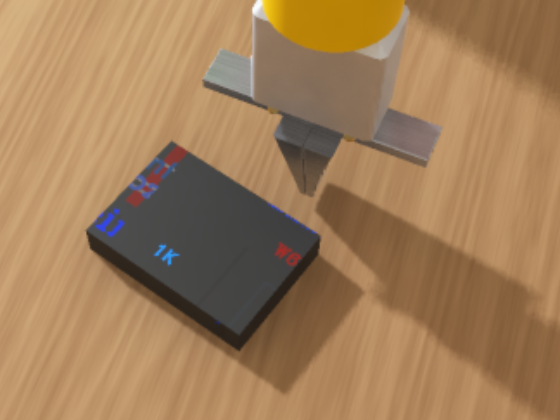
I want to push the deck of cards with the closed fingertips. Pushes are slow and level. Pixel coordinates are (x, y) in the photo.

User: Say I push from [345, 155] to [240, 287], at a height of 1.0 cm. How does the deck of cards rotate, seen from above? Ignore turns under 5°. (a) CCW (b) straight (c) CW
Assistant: c

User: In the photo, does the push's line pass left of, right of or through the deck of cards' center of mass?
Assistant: Right of it

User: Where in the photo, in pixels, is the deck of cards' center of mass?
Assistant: [204, 242]

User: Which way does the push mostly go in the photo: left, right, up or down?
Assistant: down
